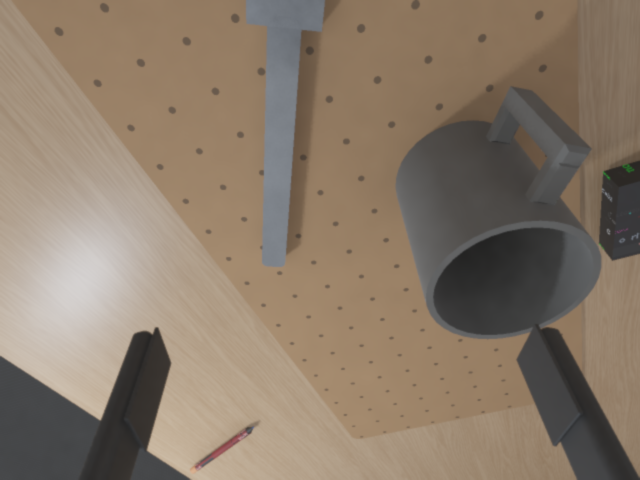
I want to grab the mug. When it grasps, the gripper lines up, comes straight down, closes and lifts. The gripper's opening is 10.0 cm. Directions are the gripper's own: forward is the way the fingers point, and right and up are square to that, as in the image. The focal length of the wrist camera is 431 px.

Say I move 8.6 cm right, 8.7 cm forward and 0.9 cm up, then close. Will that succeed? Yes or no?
Yes

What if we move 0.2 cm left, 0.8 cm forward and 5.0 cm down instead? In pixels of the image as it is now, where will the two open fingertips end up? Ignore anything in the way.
[196, 408] and [468, 405]

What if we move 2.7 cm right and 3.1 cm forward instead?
[269, 267] and [567, 265]

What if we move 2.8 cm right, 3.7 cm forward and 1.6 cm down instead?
[279, 287] and [548, 285]

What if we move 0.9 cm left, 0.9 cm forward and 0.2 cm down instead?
[142, 326] and [479, 323]

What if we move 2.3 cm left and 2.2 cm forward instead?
[111, 287] and [428, 284]

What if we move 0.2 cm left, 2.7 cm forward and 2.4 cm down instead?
[193, 323] and [470, 320]

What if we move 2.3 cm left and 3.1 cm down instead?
[113, 404] and [423, 400]
